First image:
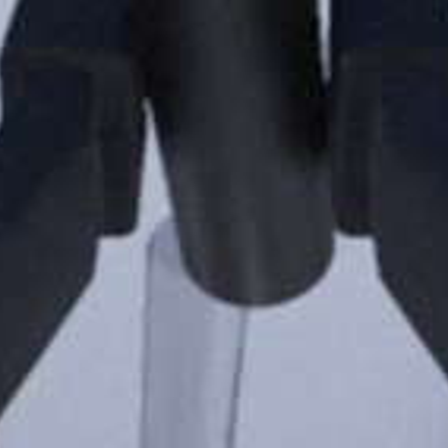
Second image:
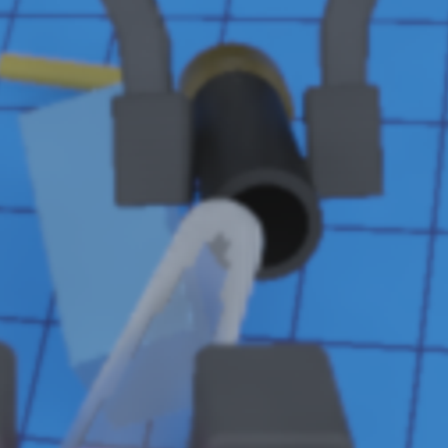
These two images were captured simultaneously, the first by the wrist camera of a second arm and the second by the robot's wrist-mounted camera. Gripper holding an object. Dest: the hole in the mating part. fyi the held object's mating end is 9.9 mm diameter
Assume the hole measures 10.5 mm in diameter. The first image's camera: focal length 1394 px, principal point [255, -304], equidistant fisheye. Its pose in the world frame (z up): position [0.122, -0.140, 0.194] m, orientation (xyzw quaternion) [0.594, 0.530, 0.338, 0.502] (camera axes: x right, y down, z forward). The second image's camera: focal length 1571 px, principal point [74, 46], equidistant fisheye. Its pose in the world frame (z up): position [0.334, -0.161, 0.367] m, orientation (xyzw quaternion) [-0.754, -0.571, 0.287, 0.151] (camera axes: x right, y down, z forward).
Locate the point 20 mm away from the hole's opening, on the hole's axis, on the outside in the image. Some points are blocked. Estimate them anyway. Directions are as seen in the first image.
[273, 351]
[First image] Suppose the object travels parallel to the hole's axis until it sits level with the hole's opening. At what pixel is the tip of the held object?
[200, 237]
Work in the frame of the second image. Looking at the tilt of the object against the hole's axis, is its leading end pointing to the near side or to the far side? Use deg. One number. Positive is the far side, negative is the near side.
+9
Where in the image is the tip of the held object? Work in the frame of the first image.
[201, 243]
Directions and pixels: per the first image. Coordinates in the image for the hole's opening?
[258, 243]
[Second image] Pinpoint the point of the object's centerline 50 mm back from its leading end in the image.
[162, 381]
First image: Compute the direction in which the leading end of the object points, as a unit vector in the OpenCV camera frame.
[0.07, -0.90, -0.43]
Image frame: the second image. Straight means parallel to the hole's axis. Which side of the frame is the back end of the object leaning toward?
Left
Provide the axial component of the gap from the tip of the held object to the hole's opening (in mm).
1.0 mm
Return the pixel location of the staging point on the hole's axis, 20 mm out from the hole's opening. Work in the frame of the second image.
[281, 294]
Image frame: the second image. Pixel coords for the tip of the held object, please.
[220, 240]
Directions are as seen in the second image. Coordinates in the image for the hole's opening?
[264, 226]
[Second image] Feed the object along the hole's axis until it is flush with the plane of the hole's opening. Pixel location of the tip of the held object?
[219, 237]
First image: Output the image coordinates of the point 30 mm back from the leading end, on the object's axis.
[187, 425]
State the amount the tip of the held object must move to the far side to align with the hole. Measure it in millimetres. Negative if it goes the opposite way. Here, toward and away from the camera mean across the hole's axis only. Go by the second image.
-0.2
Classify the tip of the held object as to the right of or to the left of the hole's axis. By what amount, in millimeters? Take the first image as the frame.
left, 5.0 mm
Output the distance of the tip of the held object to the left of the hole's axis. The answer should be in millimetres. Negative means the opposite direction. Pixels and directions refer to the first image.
+5.0
